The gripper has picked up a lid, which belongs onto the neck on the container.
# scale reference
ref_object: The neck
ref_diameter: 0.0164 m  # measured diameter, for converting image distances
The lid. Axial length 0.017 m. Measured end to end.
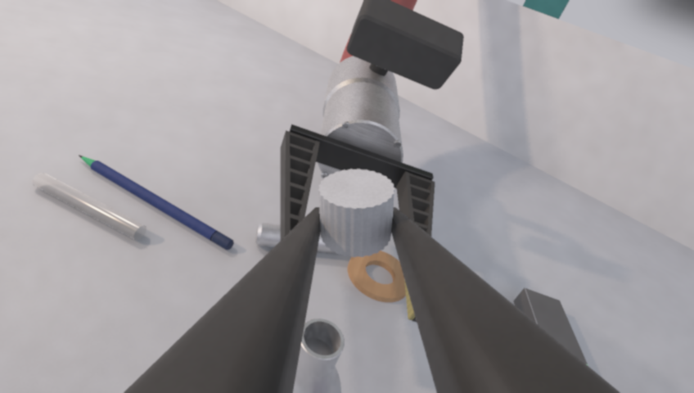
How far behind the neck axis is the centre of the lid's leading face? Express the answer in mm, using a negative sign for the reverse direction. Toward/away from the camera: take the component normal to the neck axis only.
12

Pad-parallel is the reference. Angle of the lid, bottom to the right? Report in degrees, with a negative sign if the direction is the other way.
0

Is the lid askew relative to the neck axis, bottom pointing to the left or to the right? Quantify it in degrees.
right, 17°

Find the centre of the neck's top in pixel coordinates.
(322, 337)

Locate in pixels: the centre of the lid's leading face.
(355, 233)

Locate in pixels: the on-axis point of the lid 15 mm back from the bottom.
(356, 194)

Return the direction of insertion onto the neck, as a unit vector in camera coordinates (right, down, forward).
[-0.30, 0.80, 0.53]

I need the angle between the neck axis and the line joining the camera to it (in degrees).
38°

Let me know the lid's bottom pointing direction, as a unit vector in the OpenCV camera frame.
[0.00, 0.84, 0.54]

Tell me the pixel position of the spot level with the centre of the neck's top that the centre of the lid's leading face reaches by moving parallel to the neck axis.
(324, 309)

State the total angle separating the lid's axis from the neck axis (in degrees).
17°
